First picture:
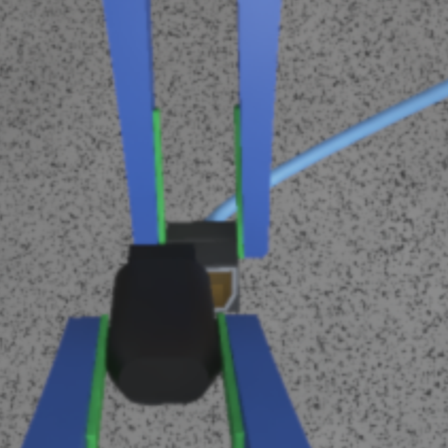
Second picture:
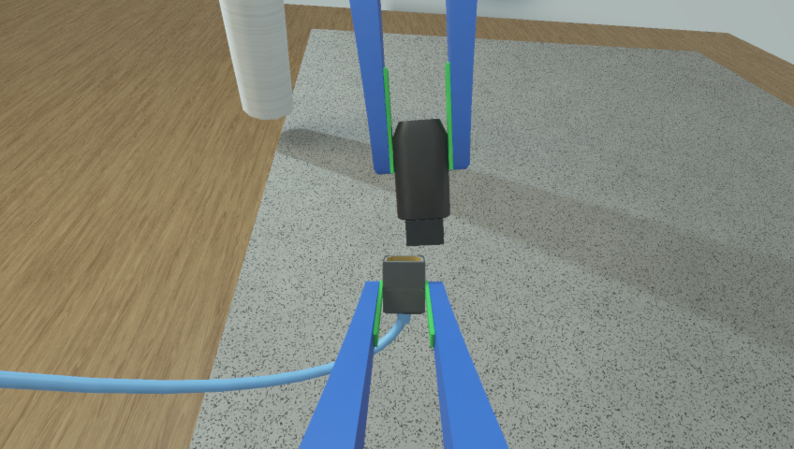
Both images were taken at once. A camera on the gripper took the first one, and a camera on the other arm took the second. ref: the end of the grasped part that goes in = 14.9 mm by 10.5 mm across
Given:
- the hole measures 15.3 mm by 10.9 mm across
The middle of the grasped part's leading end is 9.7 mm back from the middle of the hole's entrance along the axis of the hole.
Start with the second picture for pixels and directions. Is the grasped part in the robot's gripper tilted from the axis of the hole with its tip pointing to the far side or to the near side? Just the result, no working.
Far side
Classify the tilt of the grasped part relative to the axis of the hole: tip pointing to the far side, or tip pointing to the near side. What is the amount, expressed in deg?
Far side, 7°
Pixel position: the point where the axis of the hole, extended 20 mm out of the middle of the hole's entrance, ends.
(404, 214)
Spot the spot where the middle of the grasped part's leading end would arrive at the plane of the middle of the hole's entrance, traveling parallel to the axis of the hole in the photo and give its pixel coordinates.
(424, 265)
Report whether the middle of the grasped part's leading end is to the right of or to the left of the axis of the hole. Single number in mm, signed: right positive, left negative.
9
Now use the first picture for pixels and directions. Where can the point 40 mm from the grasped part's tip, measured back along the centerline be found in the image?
(163, 356)
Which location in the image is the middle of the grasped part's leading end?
(161, 263)
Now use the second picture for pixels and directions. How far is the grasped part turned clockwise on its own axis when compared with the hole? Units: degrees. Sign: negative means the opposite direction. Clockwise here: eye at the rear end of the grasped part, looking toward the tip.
2
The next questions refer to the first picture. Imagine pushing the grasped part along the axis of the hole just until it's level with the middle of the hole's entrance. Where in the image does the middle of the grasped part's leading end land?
(163, 242)
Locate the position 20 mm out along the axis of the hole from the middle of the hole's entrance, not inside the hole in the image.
(201, 339)
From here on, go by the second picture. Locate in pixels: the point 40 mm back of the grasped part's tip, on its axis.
(420, 142)
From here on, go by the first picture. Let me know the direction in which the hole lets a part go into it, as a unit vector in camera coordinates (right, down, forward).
[0.06, -0.44, 0.89]
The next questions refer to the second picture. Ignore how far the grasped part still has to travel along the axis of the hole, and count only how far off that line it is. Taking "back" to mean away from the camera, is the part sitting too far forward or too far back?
too far forward
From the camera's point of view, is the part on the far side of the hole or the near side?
The near side
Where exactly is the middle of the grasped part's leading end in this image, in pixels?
(425, 242)
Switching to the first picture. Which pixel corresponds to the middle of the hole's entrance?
(201, 290)
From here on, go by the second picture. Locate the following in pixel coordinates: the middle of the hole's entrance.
(404, 258)
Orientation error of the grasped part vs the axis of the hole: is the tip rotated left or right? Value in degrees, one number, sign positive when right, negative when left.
3
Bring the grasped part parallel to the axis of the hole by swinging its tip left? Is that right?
Yes
